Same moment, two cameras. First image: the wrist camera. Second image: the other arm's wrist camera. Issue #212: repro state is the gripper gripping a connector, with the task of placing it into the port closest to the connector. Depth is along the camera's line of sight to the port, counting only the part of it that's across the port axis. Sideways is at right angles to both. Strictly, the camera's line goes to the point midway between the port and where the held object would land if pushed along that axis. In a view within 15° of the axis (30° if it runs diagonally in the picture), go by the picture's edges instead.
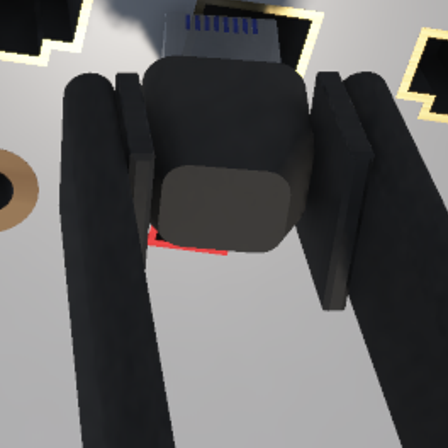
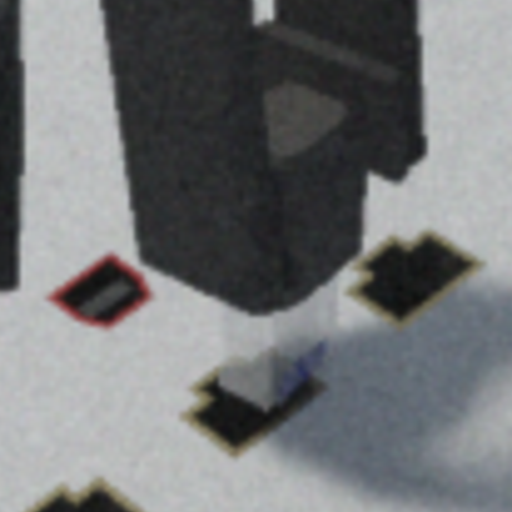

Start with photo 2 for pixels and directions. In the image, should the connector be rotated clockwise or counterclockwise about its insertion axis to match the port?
clockwise
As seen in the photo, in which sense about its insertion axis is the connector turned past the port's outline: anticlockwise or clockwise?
anticlockwise
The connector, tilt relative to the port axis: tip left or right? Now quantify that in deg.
6° left
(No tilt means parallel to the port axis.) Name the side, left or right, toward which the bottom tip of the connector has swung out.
left
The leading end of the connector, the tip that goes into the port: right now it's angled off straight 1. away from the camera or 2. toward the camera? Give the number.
2
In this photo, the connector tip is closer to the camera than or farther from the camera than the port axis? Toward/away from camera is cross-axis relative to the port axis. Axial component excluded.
Farther
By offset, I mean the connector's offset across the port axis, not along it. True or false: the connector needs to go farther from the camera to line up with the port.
False
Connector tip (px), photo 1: [217, 42]
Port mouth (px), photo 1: [250, 40]
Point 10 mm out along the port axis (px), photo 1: [267, 85]
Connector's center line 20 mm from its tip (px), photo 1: [220, 137]
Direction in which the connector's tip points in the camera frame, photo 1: [0.13, -0.53, 0.84]
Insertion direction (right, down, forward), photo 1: [-0.01, -0.55, 0.83]
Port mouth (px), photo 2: [253, 402]
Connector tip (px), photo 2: [277, 371]
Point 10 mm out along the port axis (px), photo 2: [247, 335]
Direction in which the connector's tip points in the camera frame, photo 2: [0.00, 0.83, 0.55]
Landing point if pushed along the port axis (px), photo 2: [278, 381]
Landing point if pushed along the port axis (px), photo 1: [215, 36]
